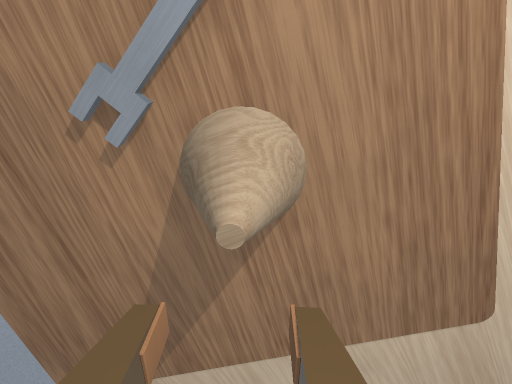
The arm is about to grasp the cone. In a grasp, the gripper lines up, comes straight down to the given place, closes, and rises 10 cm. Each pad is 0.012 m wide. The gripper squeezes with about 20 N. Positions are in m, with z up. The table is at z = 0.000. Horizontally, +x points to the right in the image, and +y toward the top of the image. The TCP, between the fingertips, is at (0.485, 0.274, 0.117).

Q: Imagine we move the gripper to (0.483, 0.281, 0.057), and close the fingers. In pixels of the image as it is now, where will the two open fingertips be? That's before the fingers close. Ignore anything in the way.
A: (198, 209) and (275, 210)

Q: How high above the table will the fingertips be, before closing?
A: 0.057 m

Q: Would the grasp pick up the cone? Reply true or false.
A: true
